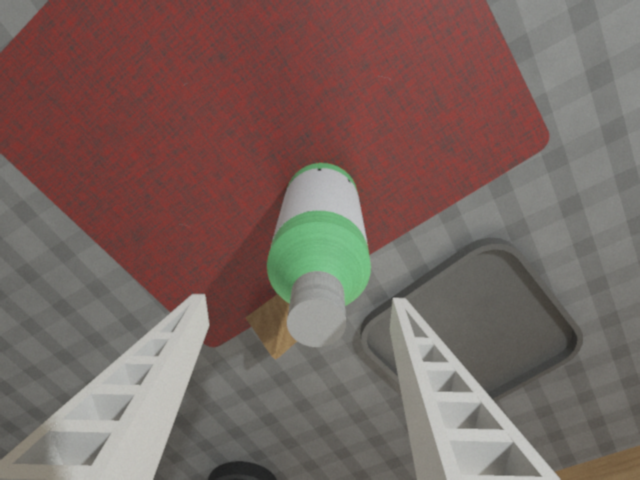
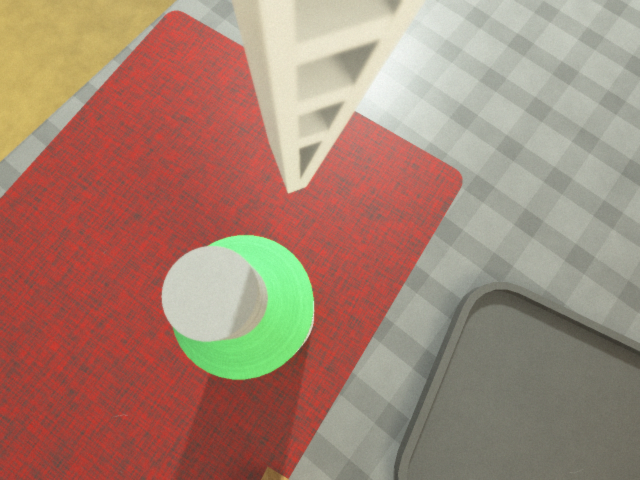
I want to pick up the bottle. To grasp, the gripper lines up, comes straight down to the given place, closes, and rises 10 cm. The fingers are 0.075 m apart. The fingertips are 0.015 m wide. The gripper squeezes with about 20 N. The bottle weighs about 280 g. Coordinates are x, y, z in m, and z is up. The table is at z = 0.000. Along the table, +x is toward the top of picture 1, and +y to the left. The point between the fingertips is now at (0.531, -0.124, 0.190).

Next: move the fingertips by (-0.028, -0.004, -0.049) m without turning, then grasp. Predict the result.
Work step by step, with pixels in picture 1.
Open fingertips: (244, 299) and (382, 302)
Their height above the table: 0.142 m
Way in: clear.
The fingers overlap it by 0.029 m from their tips.
Width at the pads: 0.029 m
Once gripped, the pads press on it about 15° from head-on.
Weight: about 280 g
Center of mass: (320, 233), 0.007 m horizontally from the middle of where it's gripped
The pads can hold that.
Answer: It's held firmly, and lifts cleanly.
